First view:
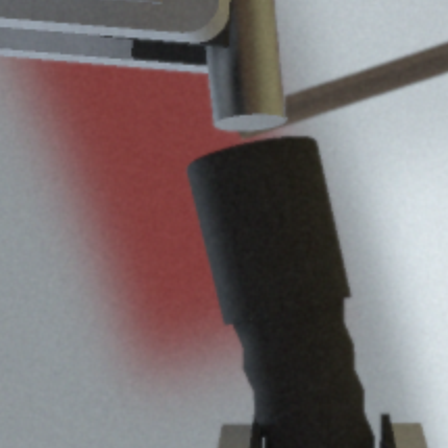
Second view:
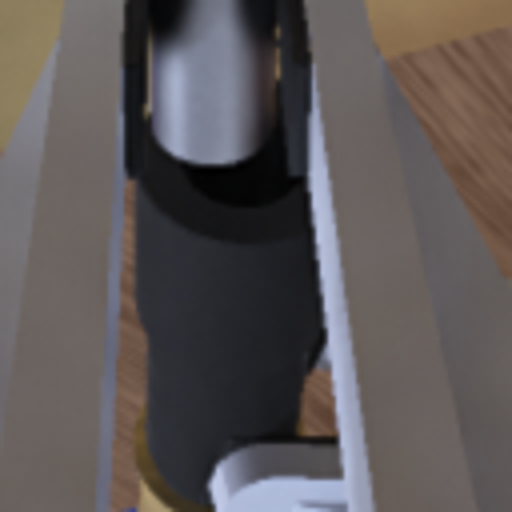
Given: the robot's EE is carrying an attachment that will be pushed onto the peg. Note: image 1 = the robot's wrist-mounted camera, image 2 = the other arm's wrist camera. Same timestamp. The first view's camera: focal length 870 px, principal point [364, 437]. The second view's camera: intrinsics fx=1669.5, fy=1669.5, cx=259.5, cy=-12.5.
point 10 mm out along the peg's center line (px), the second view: [212, 195]
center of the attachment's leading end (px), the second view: [243, 154]
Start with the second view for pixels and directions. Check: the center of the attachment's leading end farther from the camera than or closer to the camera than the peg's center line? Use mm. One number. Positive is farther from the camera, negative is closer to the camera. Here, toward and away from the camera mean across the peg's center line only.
+1
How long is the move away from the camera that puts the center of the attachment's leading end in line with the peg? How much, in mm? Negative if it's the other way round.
-1
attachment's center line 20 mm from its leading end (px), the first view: [282, 287]
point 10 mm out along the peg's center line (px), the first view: [257, 190]
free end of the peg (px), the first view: [250, 123]
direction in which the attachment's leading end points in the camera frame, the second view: [0.06, -0.67, -0.74]
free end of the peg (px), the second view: [212, 119]
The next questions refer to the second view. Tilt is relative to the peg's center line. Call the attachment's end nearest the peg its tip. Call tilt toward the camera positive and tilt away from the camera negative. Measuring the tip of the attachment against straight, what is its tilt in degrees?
+7°
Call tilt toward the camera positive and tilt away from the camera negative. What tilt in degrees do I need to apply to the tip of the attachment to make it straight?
-7°
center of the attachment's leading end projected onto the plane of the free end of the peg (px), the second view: [244, 115]
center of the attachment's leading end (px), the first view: [251, 154]
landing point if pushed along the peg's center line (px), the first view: [248, 118]
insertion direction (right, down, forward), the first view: [-0.09, -0.99, -0.14]
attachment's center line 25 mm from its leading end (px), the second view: [231, 299]
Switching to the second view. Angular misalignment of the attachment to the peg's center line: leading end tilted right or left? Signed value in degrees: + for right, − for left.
+2
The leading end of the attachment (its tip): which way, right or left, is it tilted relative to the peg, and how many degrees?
Right, 2°
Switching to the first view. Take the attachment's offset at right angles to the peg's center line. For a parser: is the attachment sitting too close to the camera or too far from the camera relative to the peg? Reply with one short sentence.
It is too close to the camera.
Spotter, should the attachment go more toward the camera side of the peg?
No
